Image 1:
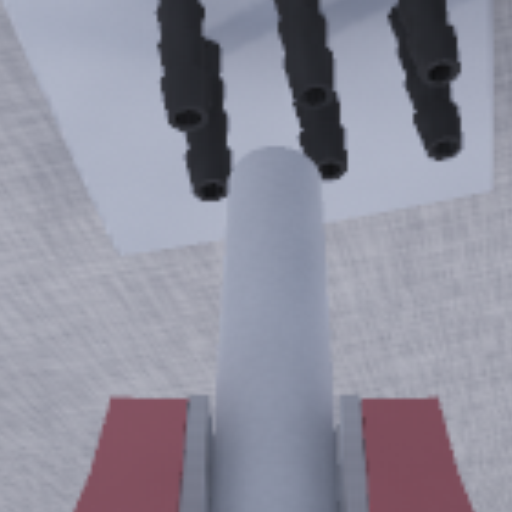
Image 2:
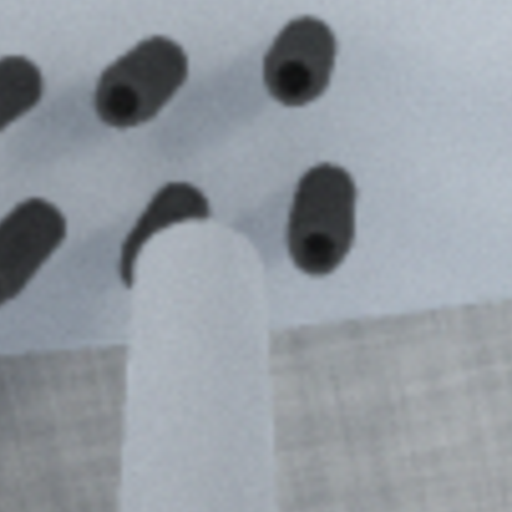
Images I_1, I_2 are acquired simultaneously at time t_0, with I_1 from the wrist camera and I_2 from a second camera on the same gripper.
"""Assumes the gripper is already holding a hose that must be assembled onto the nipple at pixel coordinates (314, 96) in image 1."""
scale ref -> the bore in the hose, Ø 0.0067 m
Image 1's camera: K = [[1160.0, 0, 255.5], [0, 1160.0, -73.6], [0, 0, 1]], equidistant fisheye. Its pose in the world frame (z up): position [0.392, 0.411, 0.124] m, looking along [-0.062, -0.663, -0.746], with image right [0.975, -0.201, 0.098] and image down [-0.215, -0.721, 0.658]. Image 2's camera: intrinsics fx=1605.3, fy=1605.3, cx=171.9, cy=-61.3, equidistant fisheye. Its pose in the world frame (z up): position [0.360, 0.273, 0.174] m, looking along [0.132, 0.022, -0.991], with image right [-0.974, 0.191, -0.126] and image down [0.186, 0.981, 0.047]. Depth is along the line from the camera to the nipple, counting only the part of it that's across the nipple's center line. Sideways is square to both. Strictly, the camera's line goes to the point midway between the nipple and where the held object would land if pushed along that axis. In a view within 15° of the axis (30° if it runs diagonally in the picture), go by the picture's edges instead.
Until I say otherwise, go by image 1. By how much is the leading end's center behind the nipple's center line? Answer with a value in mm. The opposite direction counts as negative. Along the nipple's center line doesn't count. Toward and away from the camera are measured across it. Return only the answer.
2

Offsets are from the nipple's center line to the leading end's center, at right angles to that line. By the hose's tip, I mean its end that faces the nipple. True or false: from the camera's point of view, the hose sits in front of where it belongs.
False

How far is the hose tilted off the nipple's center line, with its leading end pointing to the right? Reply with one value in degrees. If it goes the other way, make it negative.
4

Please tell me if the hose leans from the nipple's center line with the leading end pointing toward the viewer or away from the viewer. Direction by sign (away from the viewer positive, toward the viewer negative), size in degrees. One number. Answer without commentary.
20
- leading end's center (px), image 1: (275, 183)
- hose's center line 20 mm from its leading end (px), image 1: (274, 295)
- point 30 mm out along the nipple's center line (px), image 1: (352, 314)
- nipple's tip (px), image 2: (146, 269)
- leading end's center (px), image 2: (198, 273)
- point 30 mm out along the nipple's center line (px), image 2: (86, 372)
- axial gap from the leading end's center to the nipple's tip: 10 mm
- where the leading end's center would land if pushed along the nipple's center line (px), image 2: (211, 244)
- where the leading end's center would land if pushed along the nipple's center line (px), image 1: (265, 114)

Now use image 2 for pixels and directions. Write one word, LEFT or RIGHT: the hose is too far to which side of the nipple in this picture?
RIGHT
